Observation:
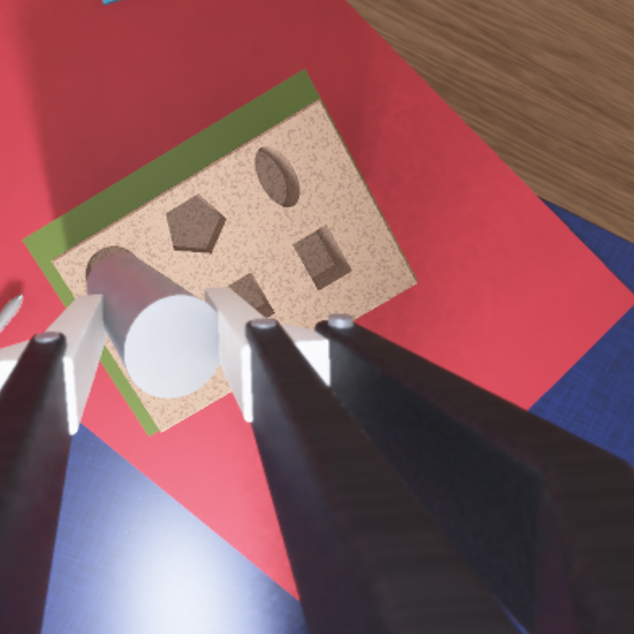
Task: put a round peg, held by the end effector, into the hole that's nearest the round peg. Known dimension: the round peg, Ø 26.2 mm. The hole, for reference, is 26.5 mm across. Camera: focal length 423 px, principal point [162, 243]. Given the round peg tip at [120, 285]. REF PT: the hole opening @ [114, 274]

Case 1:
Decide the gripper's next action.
Swing the round peg's rear end 16.0° left, pivoting on its tip. Move the round peg 4.7 mm left and 0.9 mm down in the image. Then guide it straight in.
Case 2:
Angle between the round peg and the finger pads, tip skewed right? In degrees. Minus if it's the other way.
-15.7
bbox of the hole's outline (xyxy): [85, 246, 142, 302]
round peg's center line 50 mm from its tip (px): [157, 326]
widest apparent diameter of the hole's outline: 58 px
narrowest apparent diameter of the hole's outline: 56 px
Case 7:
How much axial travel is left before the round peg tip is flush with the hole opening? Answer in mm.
Unclear when looking along the axis: about 15 to 36 mm. A look from the side would help.
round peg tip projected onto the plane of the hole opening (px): [124, 272]
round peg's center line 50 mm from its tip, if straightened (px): [107, 323]
